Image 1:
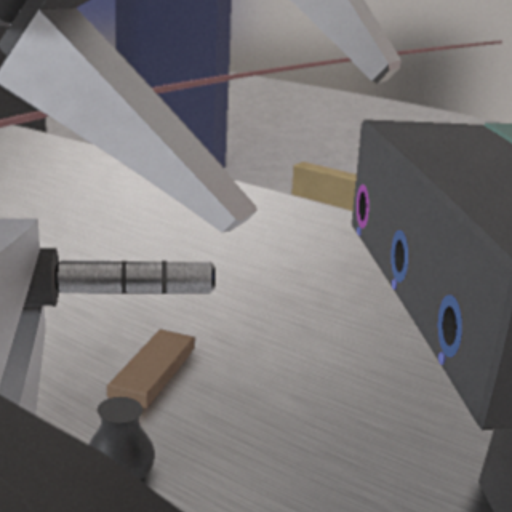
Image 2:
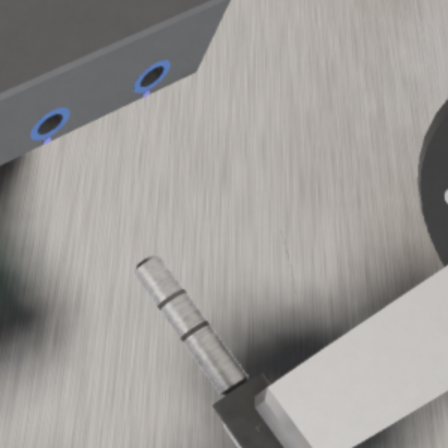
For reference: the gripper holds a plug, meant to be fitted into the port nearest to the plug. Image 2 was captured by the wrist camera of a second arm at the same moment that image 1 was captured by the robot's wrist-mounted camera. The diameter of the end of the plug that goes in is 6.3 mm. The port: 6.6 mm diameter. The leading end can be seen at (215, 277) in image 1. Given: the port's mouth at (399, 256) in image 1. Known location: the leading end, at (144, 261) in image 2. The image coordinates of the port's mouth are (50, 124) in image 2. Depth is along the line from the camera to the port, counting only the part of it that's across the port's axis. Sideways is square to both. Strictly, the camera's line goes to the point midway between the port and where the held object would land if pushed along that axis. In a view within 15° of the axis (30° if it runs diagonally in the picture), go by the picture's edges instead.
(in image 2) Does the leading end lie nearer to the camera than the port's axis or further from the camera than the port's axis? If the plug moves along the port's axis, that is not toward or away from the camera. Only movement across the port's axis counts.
further

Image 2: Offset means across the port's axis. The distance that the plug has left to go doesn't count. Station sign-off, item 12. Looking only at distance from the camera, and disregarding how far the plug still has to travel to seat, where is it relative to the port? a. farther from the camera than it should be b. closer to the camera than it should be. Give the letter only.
a

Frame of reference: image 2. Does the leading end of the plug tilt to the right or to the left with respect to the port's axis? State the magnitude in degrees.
1° right

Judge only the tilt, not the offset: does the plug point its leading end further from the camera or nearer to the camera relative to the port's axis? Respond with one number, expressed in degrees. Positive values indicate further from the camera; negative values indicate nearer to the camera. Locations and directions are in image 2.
0

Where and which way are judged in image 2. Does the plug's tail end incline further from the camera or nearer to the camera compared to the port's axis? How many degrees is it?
0°

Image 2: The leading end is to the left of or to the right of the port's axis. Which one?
left

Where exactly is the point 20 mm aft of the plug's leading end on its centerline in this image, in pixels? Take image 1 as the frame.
(108, 277)

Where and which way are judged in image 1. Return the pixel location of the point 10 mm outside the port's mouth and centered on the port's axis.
(350, 256)

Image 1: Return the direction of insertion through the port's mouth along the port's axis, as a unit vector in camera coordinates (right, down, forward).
[1.00, 0.00, 0.02]

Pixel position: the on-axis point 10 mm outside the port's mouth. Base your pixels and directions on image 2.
(76, 157)

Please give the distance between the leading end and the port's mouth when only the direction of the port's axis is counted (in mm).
35.8

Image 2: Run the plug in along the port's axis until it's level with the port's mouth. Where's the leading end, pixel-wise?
(48, 134)

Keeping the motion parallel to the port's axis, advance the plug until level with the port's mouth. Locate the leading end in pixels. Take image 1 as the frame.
(397, 276)

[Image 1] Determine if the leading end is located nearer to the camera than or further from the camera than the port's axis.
further

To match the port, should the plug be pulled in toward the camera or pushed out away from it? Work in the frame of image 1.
Pulled in
